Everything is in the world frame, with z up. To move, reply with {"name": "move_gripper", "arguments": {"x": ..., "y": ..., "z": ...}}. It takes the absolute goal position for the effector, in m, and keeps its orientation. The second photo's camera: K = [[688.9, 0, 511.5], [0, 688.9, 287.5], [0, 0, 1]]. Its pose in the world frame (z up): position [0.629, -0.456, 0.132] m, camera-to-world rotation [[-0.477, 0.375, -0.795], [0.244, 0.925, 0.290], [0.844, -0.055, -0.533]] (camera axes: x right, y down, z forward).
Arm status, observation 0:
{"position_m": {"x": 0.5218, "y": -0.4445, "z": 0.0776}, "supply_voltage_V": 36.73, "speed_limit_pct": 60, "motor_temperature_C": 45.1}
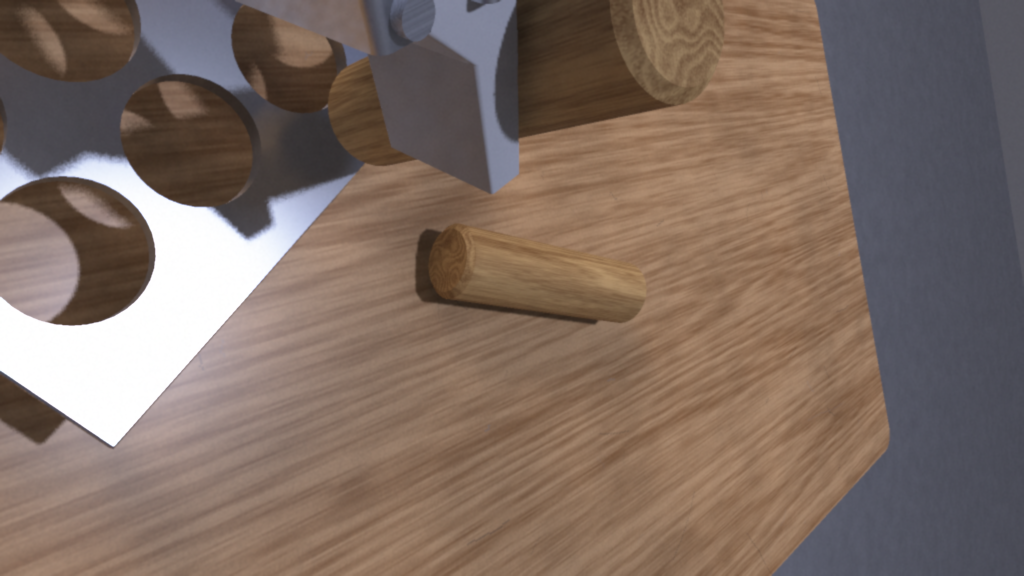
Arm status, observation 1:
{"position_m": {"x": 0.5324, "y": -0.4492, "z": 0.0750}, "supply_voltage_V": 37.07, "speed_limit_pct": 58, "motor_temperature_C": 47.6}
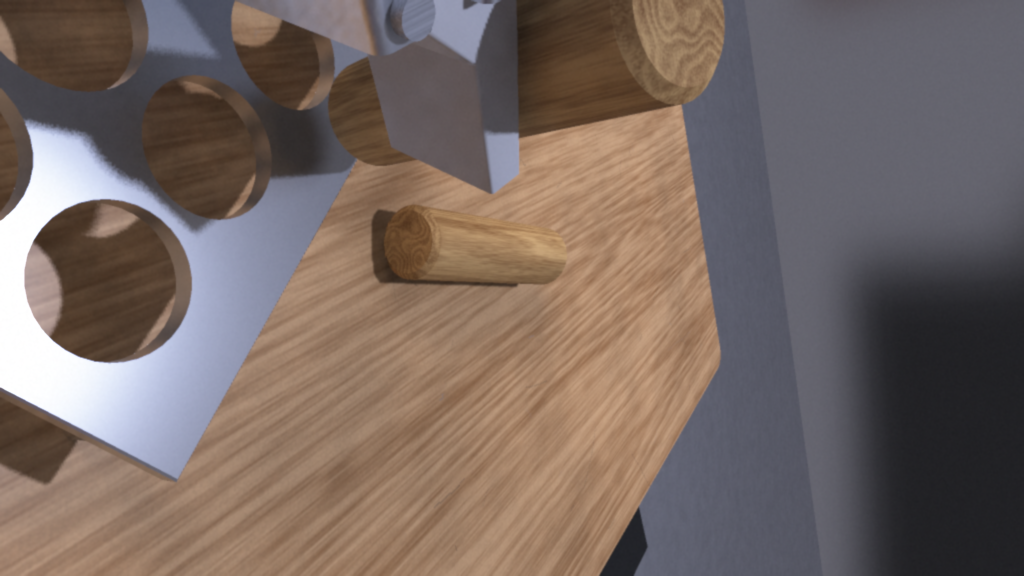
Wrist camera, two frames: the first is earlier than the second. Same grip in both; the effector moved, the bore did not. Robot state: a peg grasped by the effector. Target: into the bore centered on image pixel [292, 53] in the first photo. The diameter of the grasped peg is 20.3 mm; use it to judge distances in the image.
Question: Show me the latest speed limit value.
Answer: 58%
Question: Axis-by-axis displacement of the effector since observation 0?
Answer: {"x": 0.0106, "y": -0.0047, "z": -0.0026}
